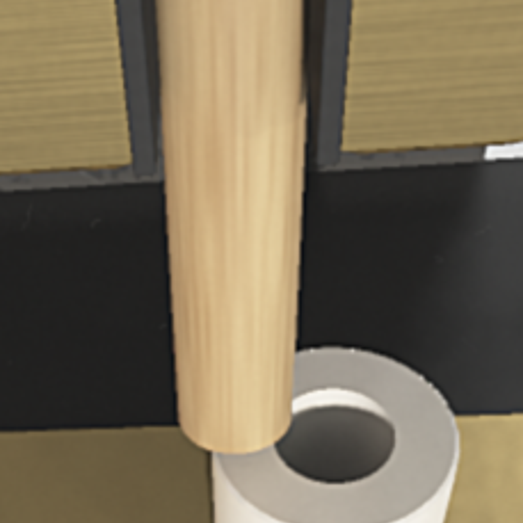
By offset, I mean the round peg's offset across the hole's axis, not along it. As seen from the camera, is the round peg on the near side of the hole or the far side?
far
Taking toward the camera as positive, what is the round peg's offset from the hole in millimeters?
-0.6 mm
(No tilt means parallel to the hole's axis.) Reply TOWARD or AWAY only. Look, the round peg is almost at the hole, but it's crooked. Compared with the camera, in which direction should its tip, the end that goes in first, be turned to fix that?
AWAY
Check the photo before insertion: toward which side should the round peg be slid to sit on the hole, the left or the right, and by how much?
The right, 9.5 mm
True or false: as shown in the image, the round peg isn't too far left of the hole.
False
